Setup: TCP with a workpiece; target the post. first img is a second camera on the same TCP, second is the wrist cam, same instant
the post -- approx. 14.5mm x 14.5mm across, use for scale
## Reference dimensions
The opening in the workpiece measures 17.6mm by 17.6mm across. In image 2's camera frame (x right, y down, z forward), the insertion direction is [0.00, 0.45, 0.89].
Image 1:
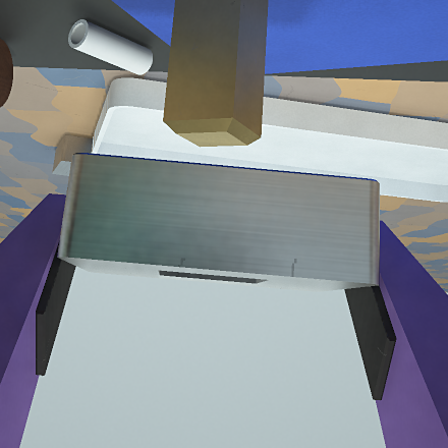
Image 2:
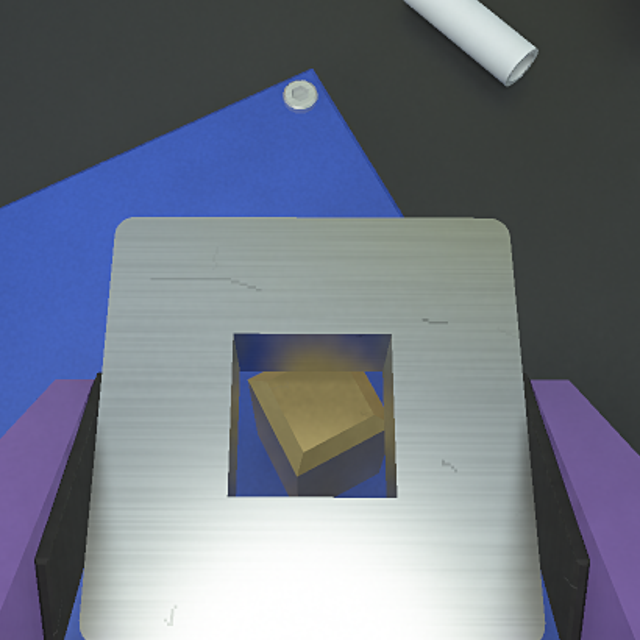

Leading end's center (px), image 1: (217, 190)
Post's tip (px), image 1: (212, 139)
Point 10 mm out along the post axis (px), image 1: (208, 191)
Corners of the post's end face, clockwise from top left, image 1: (175, 133), (226, 131), (247, 145), (199, 146)
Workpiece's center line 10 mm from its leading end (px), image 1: (212, 248)
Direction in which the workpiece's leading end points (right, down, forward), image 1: [0.08, -0.94, 0.33]
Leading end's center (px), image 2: (311, 443)
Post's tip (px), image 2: (320, 398)
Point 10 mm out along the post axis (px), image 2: (321, 377)
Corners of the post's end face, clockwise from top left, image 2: (267, 381), (336, 346), (374, 414), (303, 452)
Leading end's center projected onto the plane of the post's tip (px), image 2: (310, 462)
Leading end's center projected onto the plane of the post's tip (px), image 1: (221, 129)
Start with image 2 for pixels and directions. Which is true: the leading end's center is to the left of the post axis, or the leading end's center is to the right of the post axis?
Left
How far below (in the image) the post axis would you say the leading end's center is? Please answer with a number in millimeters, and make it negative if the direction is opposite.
8.3
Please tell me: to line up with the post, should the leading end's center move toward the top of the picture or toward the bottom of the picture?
Up
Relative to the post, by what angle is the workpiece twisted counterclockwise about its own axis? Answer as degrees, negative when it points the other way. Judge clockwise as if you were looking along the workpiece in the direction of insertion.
-27.8
